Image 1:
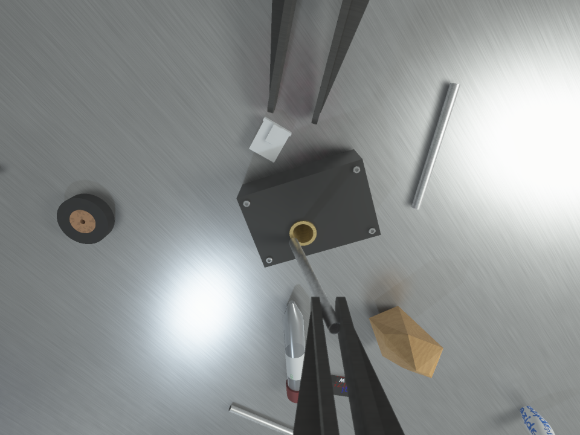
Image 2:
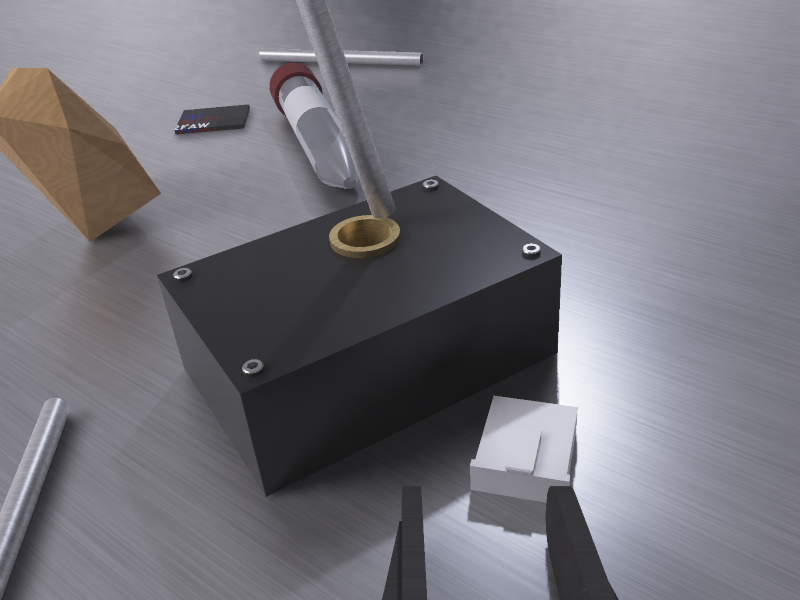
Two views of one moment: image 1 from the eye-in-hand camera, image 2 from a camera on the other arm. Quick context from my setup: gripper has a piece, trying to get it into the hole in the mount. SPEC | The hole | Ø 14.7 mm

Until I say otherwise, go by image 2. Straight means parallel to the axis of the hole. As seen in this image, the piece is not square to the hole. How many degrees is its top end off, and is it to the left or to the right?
12 degrees, to the left

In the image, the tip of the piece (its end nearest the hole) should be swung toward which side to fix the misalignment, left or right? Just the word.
left

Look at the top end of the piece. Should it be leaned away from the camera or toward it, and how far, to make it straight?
Away from the camera, 2 degrees

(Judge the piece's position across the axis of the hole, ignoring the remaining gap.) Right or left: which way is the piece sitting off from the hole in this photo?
right

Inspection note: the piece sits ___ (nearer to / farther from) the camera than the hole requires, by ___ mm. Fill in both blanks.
Farther from, 7 mm

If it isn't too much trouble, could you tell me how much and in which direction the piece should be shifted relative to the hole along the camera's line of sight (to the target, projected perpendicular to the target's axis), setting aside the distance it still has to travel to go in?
7 mm toward the camera
